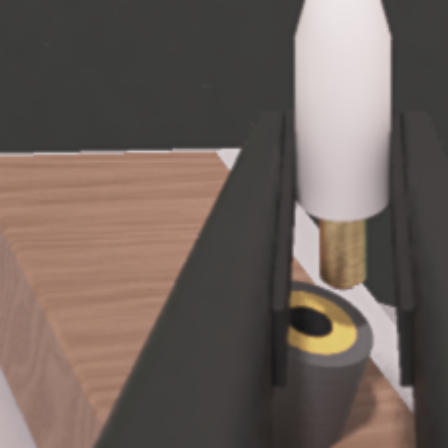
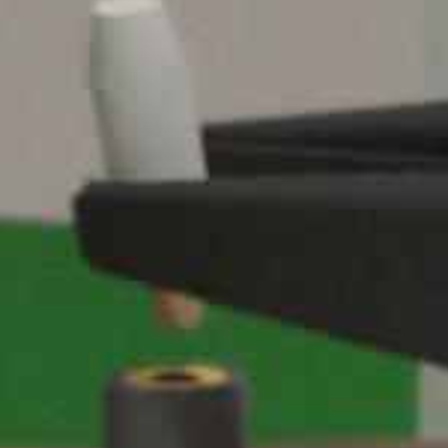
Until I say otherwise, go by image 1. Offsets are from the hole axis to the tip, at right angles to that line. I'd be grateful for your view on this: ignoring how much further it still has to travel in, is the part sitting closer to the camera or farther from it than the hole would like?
farther

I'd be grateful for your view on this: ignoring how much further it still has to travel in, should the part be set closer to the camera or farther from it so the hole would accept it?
closer

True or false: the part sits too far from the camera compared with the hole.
True

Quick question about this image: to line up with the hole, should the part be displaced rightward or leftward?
It should be displaced leftward.

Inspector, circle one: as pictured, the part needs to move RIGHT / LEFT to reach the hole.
Left

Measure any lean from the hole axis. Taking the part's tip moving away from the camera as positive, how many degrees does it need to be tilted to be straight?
-4°

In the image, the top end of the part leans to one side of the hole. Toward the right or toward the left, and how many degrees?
Toward the left, 16°
